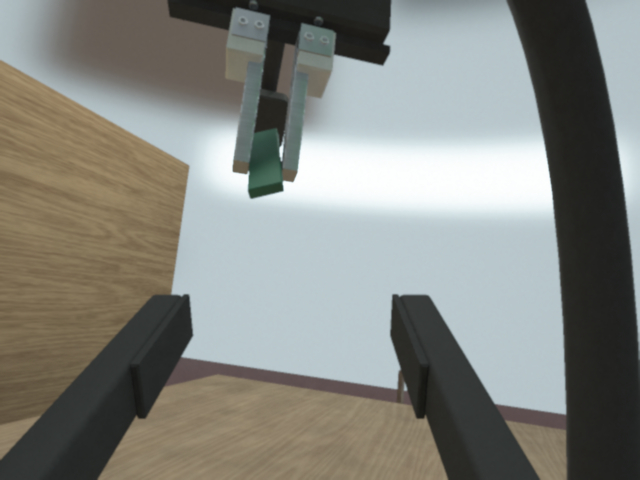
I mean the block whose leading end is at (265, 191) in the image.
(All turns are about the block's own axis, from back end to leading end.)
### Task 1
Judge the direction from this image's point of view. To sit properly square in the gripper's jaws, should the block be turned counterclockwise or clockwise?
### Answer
Clockwise
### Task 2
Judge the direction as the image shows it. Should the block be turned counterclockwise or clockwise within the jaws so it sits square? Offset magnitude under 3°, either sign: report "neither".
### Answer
Clockwise
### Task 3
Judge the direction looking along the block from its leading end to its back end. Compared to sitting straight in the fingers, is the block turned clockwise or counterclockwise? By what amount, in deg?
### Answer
23.9° counterclockwise
